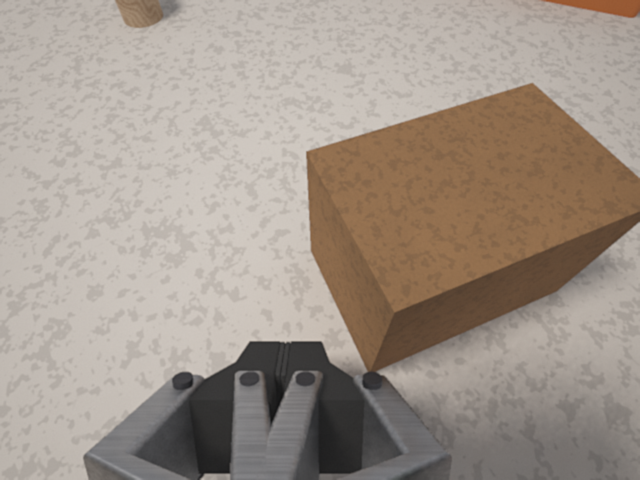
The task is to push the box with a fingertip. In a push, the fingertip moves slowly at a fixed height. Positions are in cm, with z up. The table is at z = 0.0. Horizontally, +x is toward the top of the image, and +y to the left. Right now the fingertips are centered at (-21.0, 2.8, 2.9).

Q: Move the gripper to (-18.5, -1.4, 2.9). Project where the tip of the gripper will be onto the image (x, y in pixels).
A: (422, 291)

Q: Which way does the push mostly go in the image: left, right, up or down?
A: right

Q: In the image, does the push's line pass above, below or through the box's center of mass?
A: Below it

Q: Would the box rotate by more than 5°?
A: Yes
